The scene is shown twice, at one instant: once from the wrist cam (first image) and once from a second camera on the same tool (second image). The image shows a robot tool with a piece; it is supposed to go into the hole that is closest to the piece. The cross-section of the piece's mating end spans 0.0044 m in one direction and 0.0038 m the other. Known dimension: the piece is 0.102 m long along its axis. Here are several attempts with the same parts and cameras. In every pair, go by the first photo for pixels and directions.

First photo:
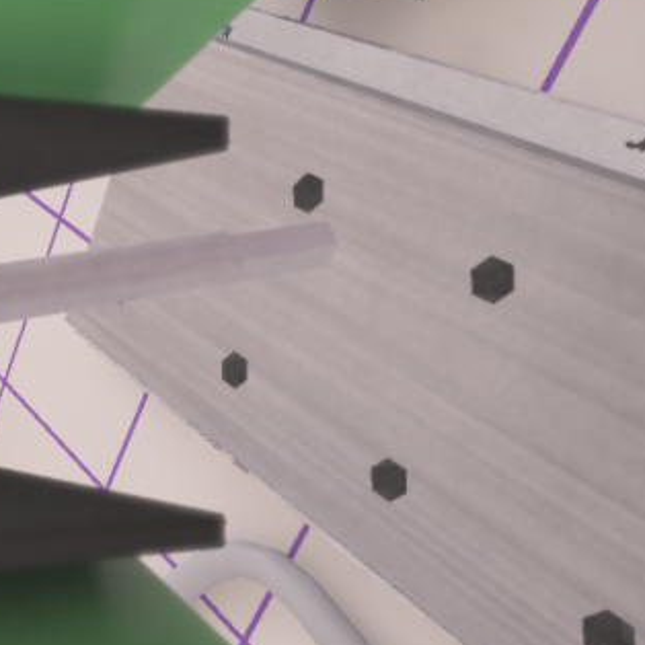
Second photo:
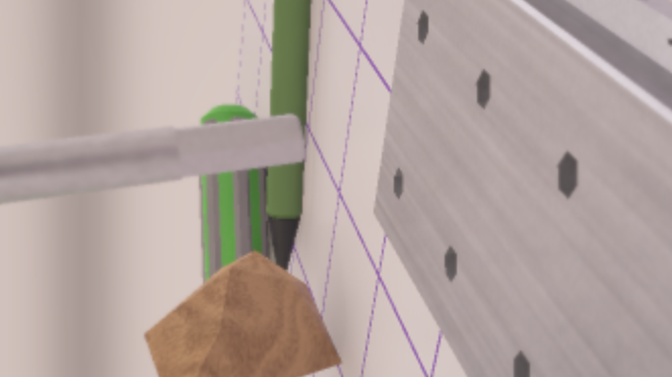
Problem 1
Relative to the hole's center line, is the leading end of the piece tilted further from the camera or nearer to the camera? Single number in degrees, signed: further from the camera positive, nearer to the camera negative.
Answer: -2
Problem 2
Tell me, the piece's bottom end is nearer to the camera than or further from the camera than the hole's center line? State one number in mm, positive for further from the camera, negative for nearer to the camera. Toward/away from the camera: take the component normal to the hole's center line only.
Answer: -4.0
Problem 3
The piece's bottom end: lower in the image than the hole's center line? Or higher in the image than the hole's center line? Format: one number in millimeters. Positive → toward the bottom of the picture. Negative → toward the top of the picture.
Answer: -2.8
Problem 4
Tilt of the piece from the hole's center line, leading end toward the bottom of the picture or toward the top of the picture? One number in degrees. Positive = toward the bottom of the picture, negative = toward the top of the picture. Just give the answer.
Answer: -9
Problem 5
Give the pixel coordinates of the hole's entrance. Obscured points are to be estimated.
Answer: [492, 279]
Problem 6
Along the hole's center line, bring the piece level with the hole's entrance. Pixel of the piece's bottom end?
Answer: [538, 251]
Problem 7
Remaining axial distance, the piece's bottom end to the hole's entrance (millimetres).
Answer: 27.2 mm

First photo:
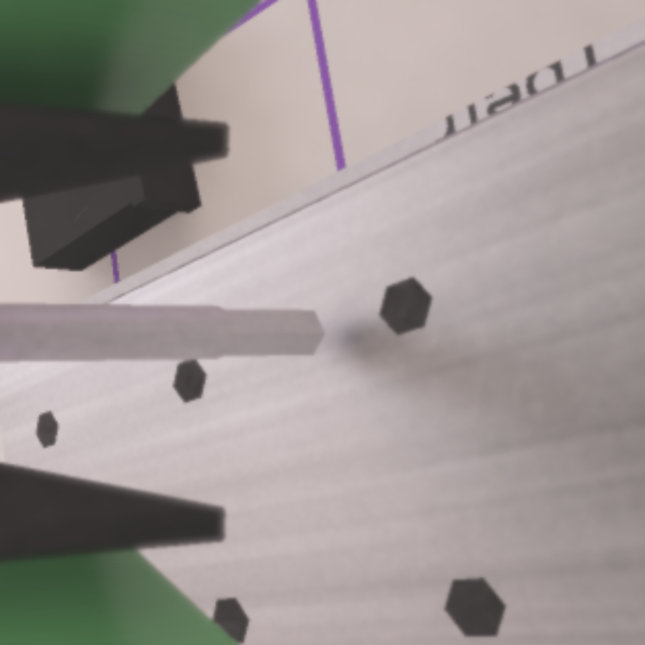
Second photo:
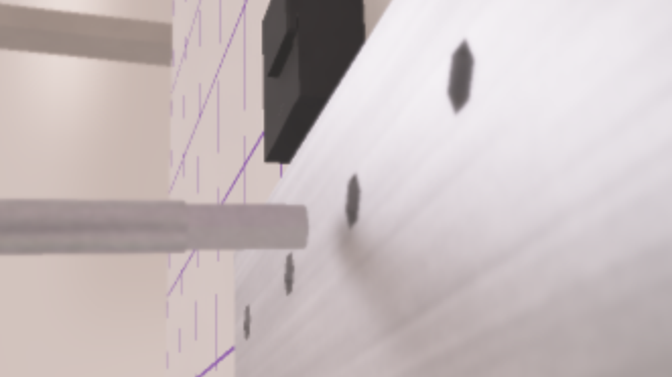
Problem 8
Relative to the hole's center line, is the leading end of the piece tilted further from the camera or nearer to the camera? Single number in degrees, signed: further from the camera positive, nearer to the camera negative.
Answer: 0
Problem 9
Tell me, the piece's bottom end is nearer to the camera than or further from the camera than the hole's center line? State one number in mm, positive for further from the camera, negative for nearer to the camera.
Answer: 7.1
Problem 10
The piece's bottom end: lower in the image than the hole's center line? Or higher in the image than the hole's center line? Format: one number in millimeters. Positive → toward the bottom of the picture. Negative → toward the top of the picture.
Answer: 2.7
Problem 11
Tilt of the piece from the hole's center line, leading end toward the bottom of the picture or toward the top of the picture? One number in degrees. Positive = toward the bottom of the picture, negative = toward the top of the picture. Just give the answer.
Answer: -3
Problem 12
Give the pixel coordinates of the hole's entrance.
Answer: [405, 306]
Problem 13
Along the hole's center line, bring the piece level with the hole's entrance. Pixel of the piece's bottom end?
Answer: [324, 333]
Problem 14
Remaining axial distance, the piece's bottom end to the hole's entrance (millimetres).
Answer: 2.2 mm

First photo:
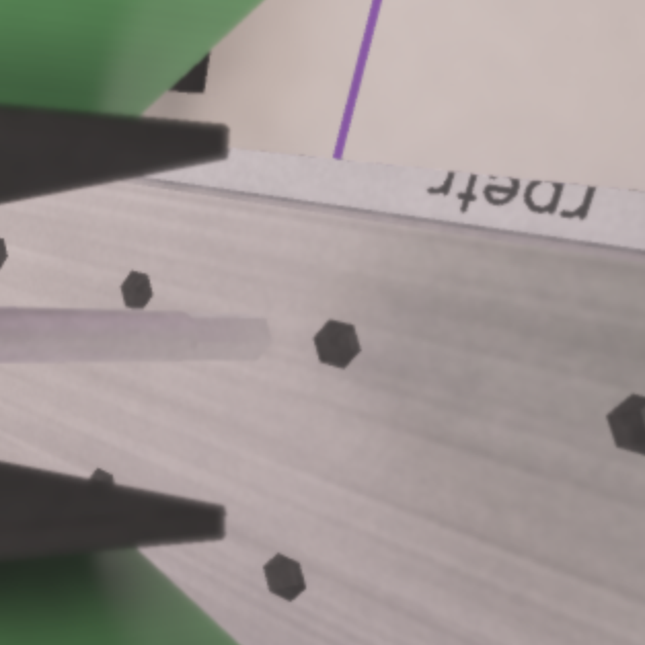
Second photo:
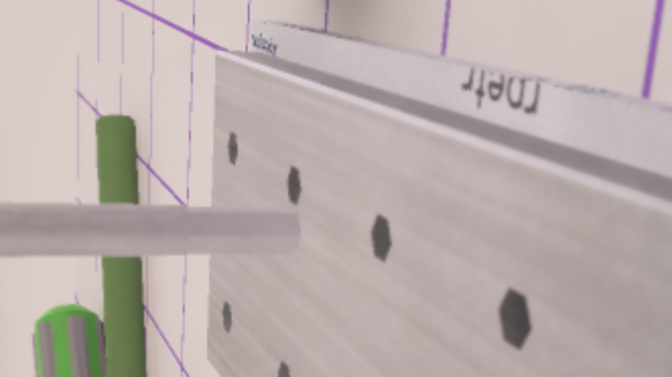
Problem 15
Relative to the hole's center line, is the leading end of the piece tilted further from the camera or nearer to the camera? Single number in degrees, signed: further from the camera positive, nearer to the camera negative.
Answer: 1
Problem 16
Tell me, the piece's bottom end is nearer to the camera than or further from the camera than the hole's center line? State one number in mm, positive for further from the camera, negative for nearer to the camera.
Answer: 3.1
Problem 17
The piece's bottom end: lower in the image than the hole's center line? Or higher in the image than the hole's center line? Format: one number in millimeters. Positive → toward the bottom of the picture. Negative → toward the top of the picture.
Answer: -1.1
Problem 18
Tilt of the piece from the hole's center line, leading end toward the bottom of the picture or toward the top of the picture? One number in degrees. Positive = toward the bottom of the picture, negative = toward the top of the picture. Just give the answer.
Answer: 2
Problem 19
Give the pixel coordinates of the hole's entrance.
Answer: [336, 343]
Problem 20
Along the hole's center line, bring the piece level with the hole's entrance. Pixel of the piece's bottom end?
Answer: [304, 334]
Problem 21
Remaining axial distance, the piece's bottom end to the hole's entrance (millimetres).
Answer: 7.3 mm

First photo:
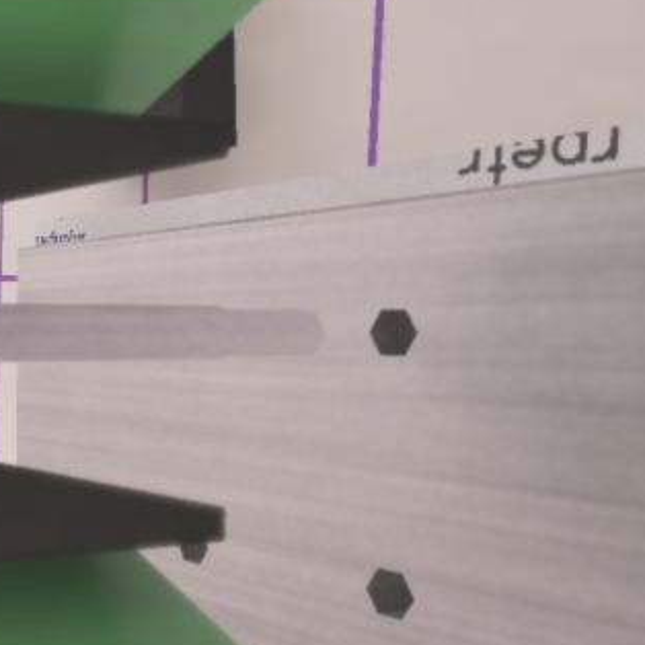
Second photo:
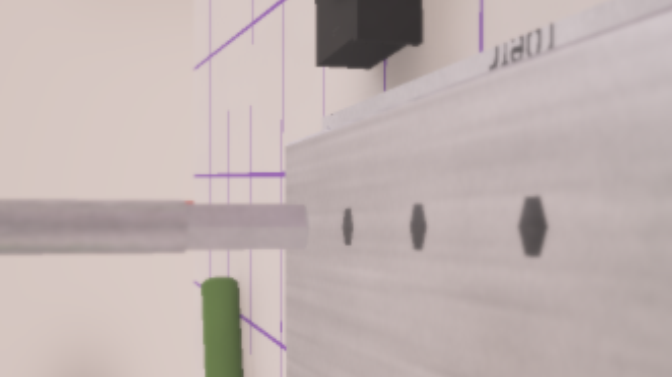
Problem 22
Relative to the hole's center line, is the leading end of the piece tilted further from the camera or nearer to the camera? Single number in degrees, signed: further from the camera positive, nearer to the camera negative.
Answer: 0
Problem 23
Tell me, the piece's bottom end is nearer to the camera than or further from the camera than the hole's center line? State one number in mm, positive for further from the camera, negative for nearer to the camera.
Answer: 0.0
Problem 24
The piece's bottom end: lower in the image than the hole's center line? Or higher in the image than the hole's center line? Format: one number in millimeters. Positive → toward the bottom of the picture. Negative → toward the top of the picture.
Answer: 0.0
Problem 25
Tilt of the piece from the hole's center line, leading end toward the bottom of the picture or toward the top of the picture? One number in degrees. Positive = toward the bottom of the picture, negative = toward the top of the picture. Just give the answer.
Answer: 0
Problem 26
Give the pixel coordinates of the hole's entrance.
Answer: [392, 332]
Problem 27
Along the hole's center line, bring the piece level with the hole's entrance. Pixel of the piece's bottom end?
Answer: [392, 332]
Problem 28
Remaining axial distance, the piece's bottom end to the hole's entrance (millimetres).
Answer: 10.3 mm

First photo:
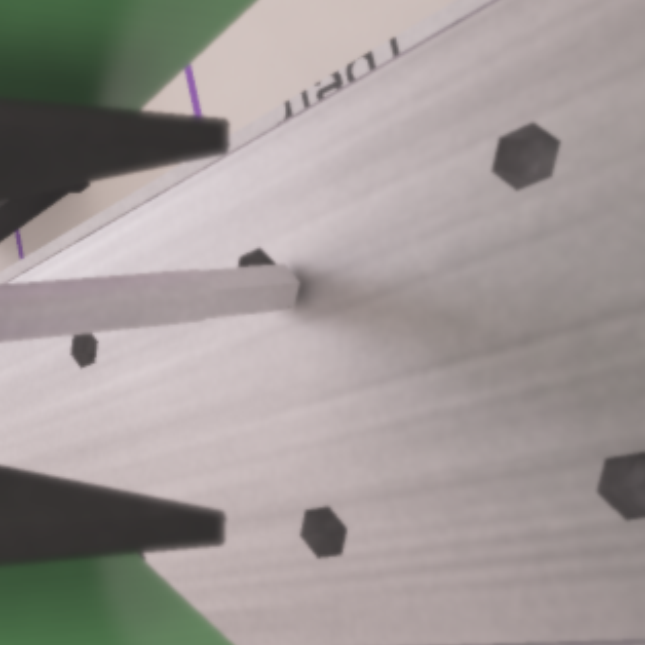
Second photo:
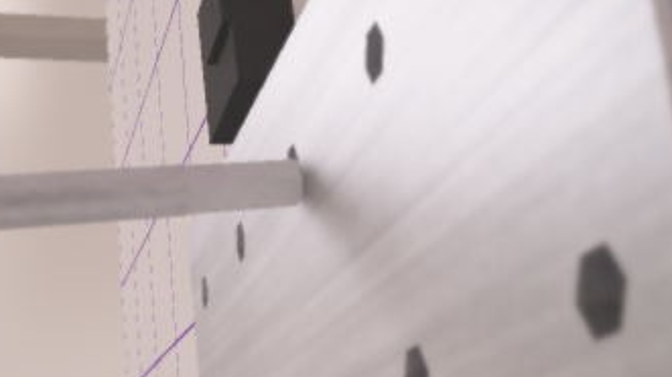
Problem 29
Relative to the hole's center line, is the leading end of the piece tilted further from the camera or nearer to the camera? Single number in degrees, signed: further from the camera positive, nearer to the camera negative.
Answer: 1
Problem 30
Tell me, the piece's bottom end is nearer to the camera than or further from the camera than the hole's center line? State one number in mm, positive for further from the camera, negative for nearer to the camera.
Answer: -2.9
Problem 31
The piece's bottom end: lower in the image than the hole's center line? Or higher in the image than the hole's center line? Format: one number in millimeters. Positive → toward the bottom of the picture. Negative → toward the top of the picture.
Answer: 1.3
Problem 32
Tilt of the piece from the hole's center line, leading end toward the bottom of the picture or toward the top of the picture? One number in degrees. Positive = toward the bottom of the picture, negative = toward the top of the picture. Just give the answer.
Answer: -3
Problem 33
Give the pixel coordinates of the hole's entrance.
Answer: [255, 273]
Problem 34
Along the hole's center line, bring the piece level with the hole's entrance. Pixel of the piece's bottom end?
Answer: [282, 287]
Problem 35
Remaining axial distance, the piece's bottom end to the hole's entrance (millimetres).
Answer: 0.3 mm
